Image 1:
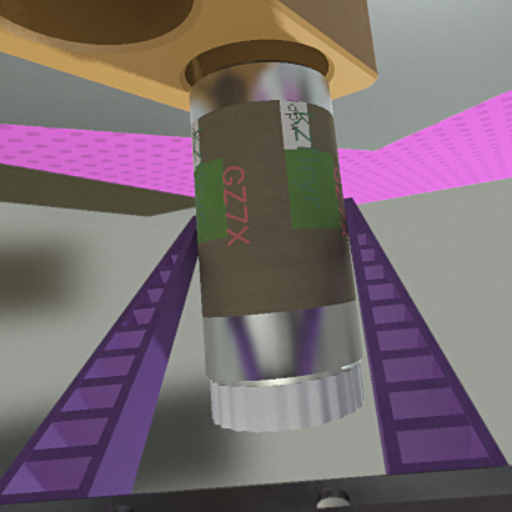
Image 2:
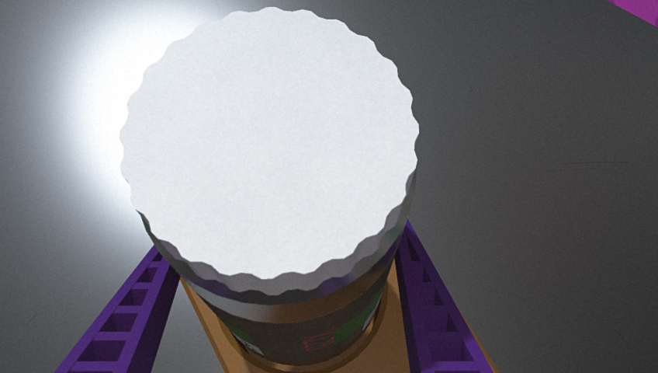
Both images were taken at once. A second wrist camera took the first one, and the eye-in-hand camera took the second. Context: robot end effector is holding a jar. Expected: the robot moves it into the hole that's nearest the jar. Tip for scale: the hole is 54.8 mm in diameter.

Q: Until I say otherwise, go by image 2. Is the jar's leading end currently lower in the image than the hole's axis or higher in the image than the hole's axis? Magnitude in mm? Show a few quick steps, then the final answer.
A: Leading end at [299, 283], hole at [300, 287]
Gap along the axis ≈ 4.5 mm
Pushed straight in, it lands at [300, 286]
Its miss has a component of 0.4 px toward the top of the picture
Scale that way ≈ 2.94 px/mm
Offset = 0.4 / 2.94 = 0.1 mm
So: 0.1 mm higher
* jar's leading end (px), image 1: [259, 90]
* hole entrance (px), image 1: [258, 79]
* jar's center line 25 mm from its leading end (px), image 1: [265, 153]
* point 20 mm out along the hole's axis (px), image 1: [262, 129]
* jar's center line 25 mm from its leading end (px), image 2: [295, 264]
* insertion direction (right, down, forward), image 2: [0.00, 0.37, 0.93]
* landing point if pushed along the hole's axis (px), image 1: [258, 79]

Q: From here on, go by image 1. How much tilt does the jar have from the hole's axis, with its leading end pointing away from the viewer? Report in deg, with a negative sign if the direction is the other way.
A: 0
